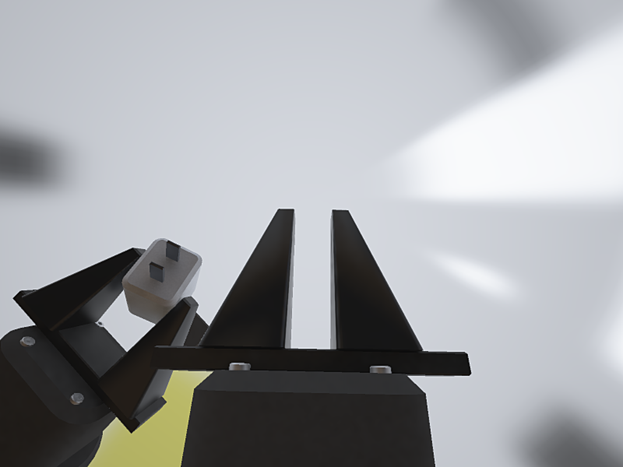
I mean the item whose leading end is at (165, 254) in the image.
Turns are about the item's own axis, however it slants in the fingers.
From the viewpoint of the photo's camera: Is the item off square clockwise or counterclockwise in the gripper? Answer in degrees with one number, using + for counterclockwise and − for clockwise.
21
